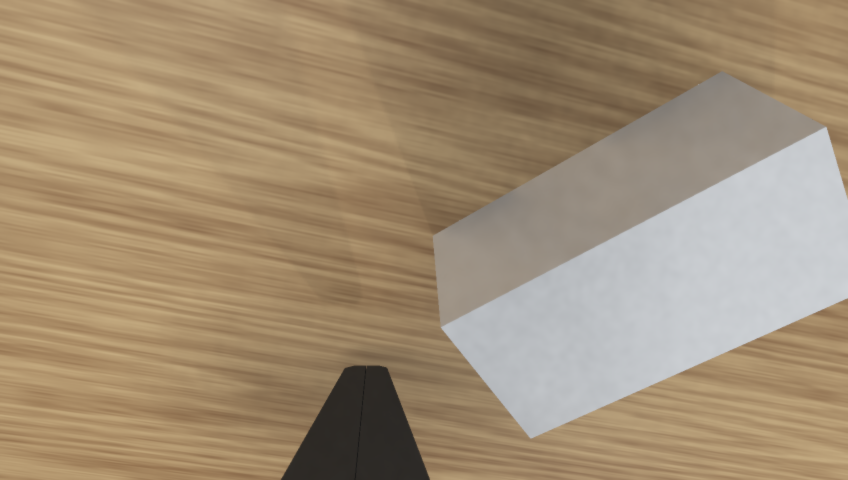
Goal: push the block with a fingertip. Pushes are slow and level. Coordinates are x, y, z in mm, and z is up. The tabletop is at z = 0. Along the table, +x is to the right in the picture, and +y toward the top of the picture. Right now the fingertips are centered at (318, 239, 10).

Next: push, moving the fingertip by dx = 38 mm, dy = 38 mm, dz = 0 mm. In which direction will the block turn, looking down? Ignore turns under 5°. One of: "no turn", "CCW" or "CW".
CW

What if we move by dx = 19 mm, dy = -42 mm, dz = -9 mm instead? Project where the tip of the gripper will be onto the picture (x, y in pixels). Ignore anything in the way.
(437, 453)

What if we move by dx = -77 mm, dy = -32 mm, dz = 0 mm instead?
(94, 461)
